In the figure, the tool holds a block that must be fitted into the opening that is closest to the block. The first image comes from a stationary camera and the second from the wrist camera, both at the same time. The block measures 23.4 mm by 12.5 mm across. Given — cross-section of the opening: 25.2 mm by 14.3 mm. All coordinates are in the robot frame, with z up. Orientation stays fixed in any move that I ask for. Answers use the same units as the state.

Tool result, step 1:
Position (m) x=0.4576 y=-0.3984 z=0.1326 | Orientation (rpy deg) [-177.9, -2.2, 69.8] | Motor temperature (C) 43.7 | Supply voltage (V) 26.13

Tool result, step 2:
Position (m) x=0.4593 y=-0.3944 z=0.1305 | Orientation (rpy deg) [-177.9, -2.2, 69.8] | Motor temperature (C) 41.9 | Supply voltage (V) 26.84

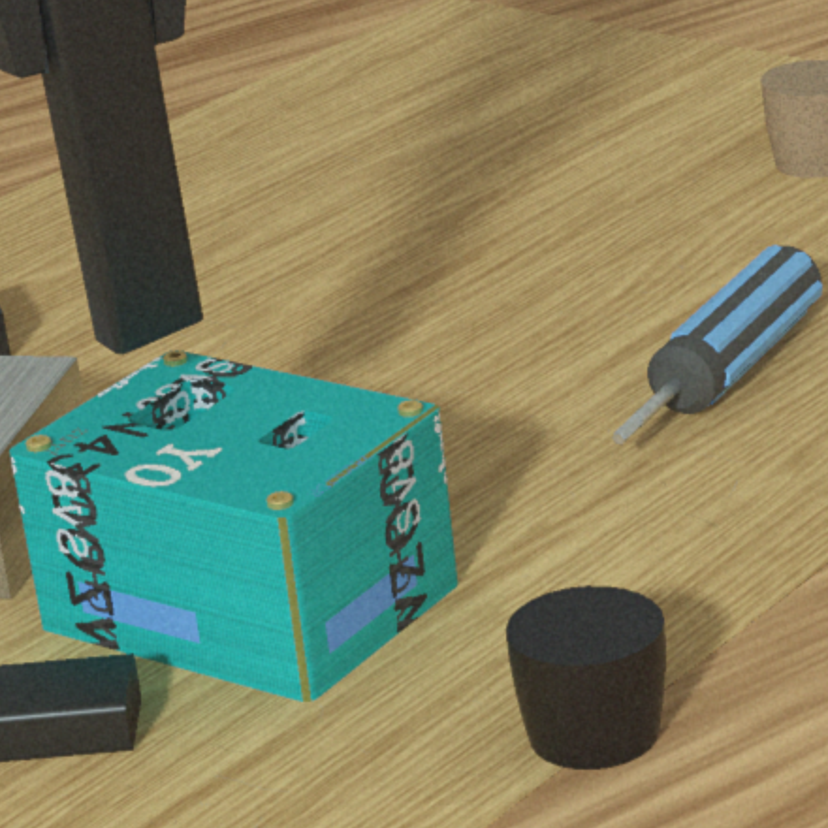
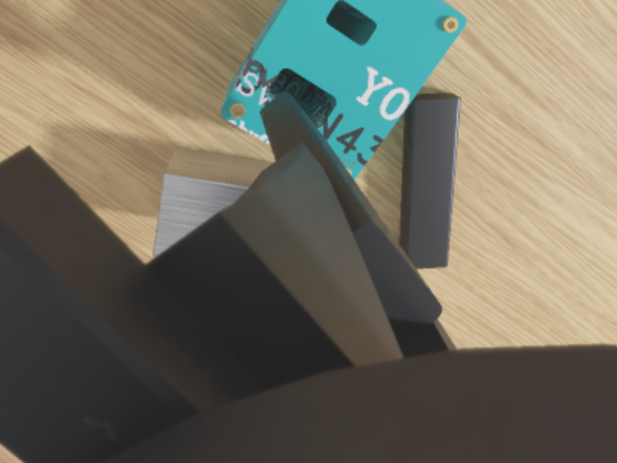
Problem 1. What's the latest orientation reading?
[-177.9, -2.2, 69.8]
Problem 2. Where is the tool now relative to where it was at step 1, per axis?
x=0.0017 y=0.0040 z=-0.0021
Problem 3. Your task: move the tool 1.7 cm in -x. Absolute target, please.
x=0.4423 y=-0.3944 z=0.1305
